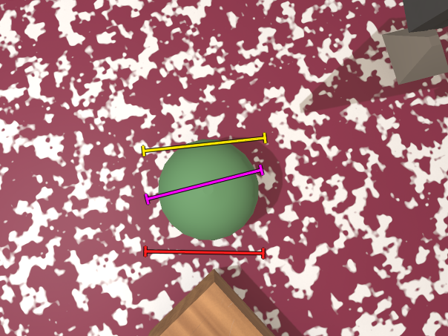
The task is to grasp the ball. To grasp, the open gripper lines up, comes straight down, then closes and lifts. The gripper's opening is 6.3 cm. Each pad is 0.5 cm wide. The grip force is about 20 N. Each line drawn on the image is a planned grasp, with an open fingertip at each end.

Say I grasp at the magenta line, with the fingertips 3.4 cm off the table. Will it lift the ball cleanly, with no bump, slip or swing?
Yes
